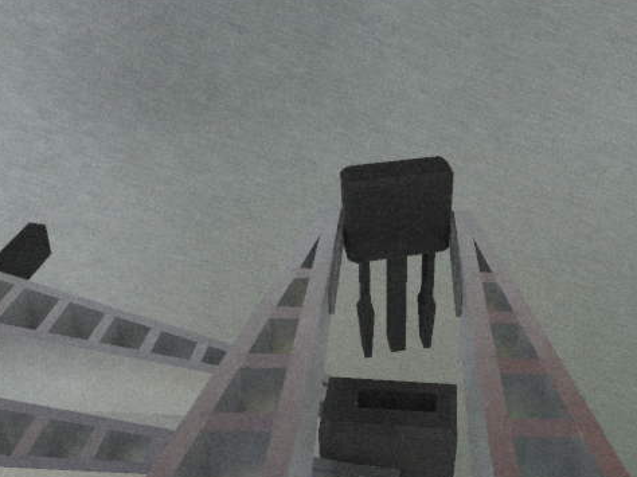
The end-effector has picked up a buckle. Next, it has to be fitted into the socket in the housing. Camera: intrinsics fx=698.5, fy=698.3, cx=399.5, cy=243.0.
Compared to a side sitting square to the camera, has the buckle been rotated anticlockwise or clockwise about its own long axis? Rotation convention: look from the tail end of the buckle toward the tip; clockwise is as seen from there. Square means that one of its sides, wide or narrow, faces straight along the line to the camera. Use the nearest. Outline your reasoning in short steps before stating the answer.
Across its tip, its midline runs from (363, 350) to (428, 340)
Square to the camera, that would run from (362, 345) to (429, 345)
So it's rolled about 13° anticlockwise
=> Anticlockwise
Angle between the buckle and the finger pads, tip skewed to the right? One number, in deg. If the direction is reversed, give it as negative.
1
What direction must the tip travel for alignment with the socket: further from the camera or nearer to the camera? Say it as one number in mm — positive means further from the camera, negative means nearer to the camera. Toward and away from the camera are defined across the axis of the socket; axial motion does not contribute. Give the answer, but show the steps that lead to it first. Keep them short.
Tip at (396, 345), socket at (396, 400)
Gap along the axis ≈ 8.2 mm
Pushed straight in, it lands at (395, 372)
Its miss has a component of 28.1 px further from the camera
Scale that way ≈ 3.09 px/mm
Offset = 28.1 / 3.09 = 9.1 mm
=> -9.1
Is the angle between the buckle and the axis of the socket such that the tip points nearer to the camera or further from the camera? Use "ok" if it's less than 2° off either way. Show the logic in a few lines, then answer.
If it were straight, the buckle would be seen about 49° from end-on
It's seen about 44° from end-on
Its tail end leans 49 - 44 = 5° nearer to the camera, so its tip points further from the camera
=> Further
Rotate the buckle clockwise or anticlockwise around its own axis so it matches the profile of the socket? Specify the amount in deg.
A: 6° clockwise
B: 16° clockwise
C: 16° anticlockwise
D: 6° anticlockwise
B
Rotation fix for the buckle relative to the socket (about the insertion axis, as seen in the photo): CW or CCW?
CW
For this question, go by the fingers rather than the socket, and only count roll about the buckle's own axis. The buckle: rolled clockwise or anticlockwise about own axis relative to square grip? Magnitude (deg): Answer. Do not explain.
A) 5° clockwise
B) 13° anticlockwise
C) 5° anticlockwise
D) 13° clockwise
B
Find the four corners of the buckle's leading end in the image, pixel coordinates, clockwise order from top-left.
(361, 343), (426, 333), (431, 347), (364, 358)
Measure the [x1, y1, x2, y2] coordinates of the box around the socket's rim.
[356, 389, 437, 411]
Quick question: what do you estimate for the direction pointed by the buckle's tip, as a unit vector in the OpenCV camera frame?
[-0.01, 0.80, 0.61]
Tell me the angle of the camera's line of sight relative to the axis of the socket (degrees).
45°
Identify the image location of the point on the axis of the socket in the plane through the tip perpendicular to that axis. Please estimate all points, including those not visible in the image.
(397, 373)
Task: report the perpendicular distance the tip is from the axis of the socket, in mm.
9.1 mm
